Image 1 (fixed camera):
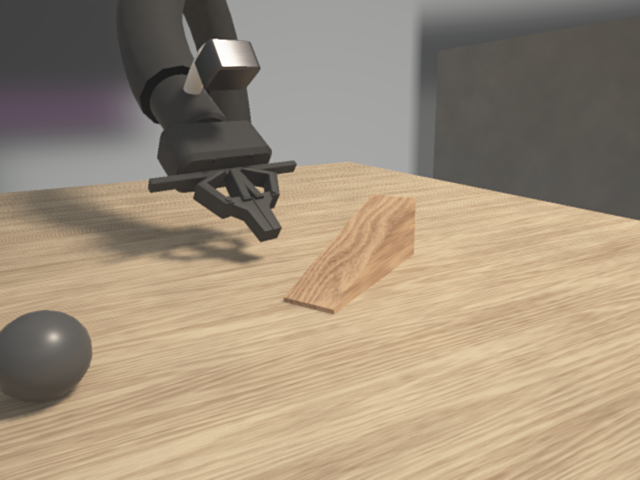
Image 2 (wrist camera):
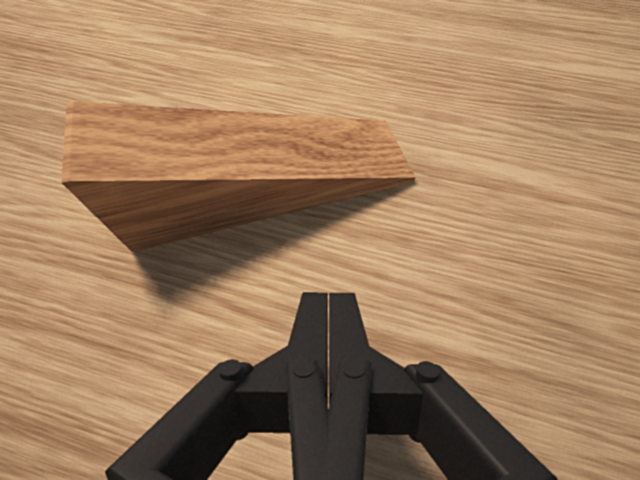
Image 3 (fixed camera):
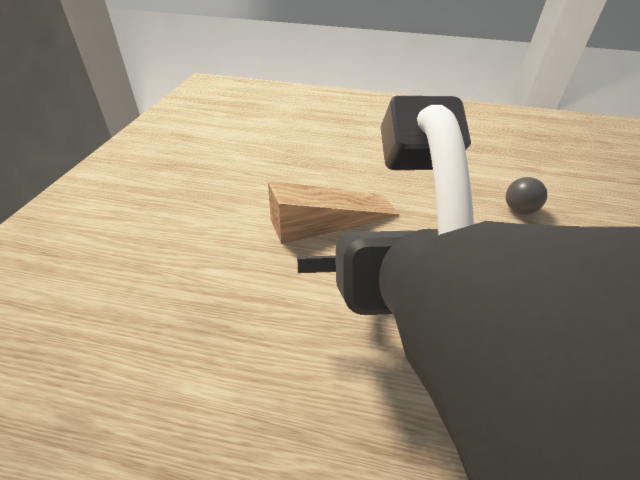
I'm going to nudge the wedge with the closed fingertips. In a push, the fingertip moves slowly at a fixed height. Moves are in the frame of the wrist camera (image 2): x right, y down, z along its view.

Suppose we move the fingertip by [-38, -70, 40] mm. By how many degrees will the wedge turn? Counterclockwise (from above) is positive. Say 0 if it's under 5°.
42
